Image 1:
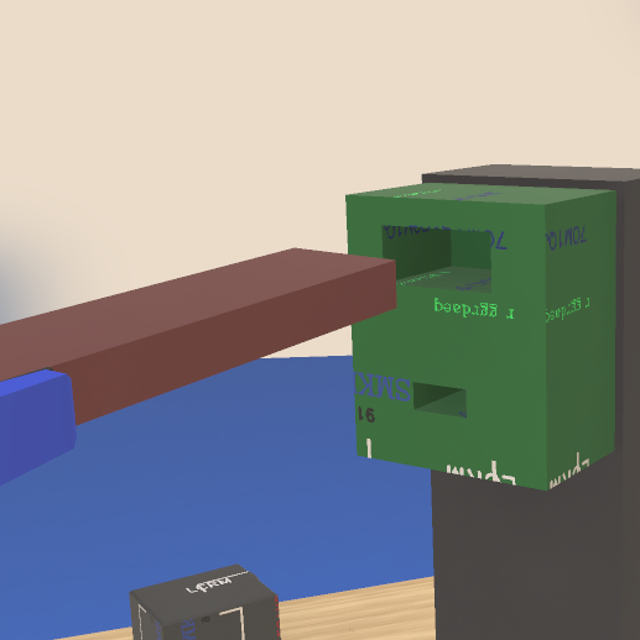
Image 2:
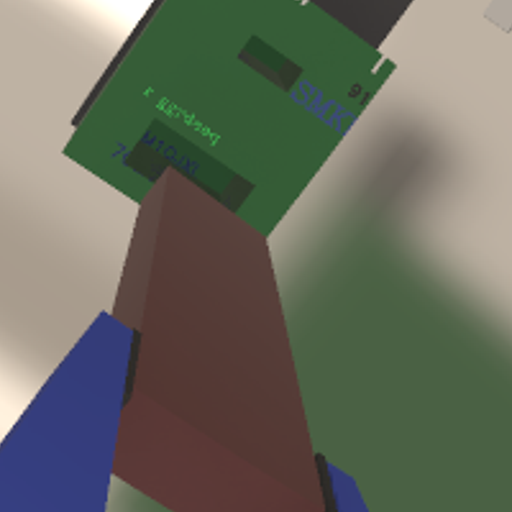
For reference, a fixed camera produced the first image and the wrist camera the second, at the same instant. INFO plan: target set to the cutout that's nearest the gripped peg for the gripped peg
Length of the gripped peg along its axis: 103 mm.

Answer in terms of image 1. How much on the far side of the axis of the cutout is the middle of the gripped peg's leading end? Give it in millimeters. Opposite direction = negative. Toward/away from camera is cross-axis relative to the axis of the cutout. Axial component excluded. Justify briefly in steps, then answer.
Image 1: tip at (344, 277), cutout at (435, 258)
Image 2: tip at (203, 219), cutout at (189, 174)
Let g be the gap along the axis, d the offset away from image 1's camera, and s the offset downward in image 1
s ≈ -0.6 mm
In image 1 it looks 19.9 mm out along the axis: 0.58 g + 0.81 d = 19.9
In image 2 it looks 3.5 mm across the axis (right is positive): 0.95 d + 0.31 s = 3.5
Solving: g = 28.9 mm, d = 3.9 mm
=> 3.9
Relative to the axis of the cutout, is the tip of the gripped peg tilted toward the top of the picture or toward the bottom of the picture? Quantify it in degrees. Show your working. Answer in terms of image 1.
Tip at (344, 277)
50 mm back along its center line: (178, 328)
If it were straight, that would be at (171, 318)
The difference has a component of 11.9 px toward the bottom of the picture
At about 5.54 px/mm, that's 11.9 / 5.54 = 2.1 mm
Its rear end leans asin(2.1 / 50) = 2° that way, so its tip points toward the top of the picture
=> Up, 2°
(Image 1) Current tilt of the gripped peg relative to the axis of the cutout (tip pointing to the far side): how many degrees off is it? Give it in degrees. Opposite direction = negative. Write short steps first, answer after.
Tip at (344, 277)
50 mm back along its center line: (178, 328)
If it were straight, that would be at (171, 318)
The difference has a component of 3.9 px to the near side
At about 3.82 px/mm, that's 3.9 / 3.82 = 1.0 mm
Its rear end leans asin(1.0 / 50) = 1° that way, so its tip points to the far side
=> 1
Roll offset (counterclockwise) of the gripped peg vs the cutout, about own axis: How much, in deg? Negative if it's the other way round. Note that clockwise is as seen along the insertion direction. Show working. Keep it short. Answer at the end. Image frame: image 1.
Across its tip, its midline runs from (343, 253) to (345, 300)
Matched to the cutout, that would run from (343, 253) to (346, 300)
So it's rolled about 2° clockwise
=> -2
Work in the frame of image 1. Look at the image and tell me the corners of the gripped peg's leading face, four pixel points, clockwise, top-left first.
(294, 247), (395, 260), (396, 308), (296, 293)
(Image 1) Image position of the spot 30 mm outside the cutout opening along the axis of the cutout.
(355, 277)
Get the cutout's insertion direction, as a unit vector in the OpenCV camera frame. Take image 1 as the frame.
[0.52, -0.20, 0.83]
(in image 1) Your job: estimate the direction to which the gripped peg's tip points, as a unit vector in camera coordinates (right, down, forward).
[0.49, -0.24, 0.84]
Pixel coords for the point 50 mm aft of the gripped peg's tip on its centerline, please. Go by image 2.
(203, 305)
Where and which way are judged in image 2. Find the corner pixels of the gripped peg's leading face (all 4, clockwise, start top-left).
(169, 165), (266, 237), (237, 272), (140, 201)
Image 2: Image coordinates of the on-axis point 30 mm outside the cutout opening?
(187, 213)
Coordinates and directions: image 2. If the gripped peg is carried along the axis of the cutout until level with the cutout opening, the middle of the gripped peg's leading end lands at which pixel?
(203, 181)
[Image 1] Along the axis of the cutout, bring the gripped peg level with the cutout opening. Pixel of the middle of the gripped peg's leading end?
(421, 259)
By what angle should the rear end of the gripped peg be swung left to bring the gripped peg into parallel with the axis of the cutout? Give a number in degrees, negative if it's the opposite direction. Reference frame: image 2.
0
